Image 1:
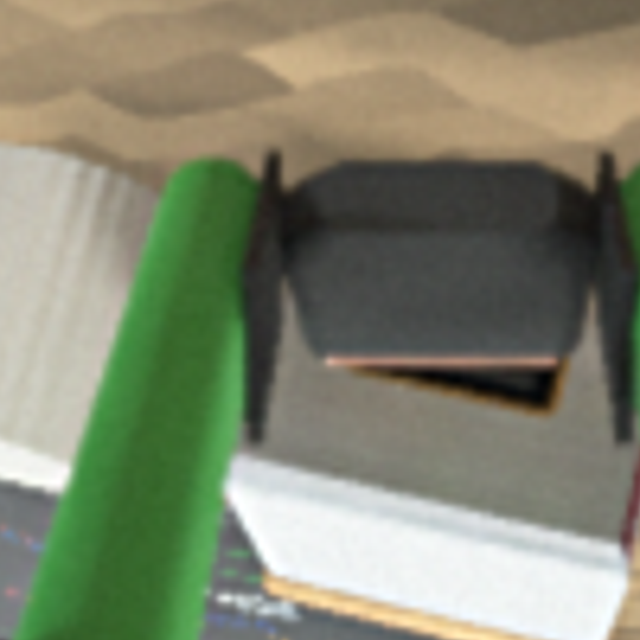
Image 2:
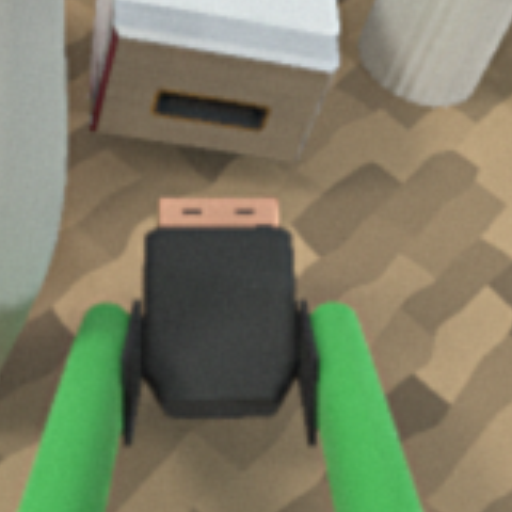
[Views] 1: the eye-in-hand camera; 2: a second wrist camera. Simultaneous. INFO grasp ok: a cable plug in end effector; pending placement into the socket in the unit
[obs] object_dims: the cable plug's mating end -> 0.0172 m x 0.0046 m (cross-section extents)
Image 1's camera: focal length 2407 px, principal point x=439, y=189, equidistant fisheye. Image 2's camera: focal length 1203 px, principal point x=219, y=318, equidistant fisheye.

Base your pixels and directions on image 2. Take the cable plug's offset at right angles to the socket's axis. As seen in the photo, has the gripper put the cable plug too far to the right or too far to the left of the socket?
It has put it too far to the right.
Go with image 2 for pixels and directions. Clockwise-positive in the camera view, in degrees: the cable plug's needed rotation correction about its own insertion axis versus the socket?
14°
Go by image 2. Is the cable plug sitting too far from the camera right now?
No
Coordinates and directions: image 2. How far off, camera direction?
4 mm too close to the camera.
